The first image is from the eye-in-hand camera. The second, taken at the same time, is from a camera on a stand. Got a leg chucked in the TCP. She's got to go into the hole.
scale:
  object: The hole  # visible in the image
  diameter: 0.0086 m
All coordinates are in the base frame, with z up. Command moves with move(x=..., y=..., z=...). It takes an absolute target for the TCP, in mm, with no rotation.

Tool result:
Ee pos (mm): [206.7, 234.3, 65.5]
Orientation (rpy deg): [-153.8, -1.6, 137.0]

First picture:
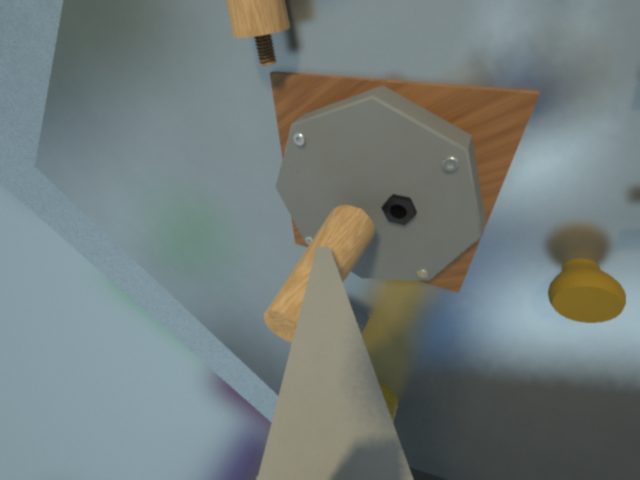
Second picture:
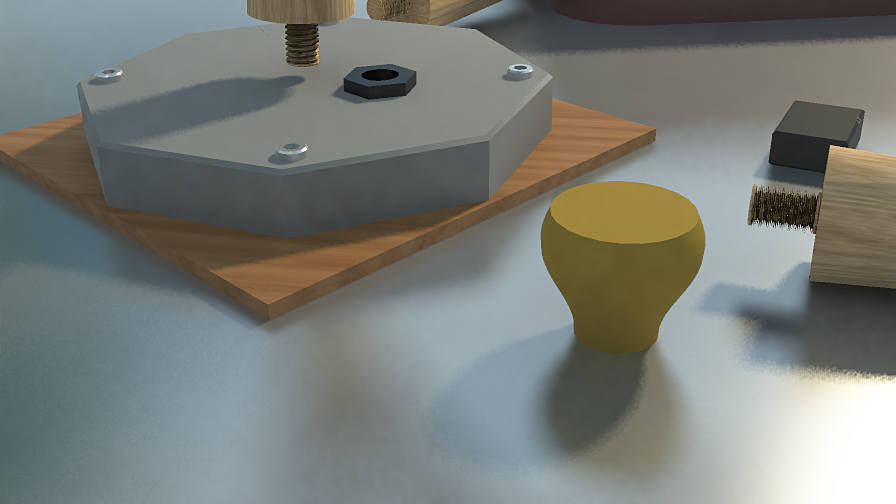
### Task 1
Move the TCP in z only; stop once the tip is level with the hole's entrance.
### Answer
move(x=206.7, y=234.3, z=65.2)
